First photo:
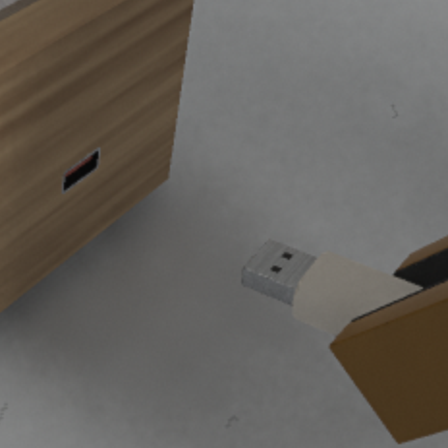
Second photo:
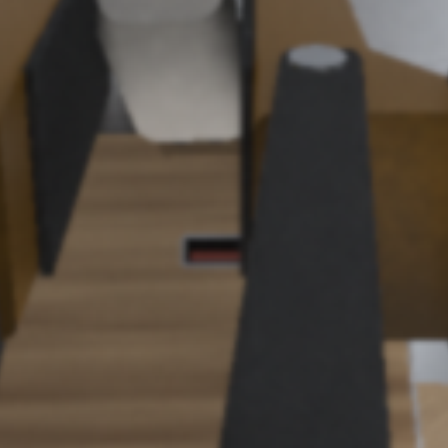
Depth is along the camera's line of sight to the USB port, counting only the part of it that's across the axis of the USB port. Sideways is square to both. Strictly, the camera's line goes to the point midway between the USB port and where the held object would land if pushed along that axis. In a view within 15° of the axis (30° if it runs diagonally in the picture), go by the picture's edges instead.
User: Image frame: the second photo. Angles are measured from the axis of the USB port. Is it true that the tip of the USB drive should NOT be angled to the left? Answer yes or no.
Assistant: no
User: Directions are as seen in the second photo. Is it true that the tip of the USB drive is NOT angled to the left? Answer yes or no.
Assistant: yes
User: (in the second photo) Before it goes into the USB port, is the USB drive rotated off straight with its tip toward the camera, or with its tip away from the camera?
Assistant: It's rotated with its tip away from the camera.
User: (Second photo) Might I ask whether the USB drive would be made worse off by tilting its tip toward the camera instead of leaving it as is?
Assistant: No
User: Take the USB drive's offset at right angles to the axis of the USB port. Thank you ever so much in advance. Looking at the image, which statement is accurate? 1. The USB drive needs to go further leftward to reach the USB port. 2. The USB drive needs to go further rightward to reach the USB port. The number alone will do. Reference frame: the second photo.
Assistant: 2
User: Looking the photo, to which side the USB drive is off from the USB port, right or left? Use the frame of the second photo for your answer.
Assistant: Left
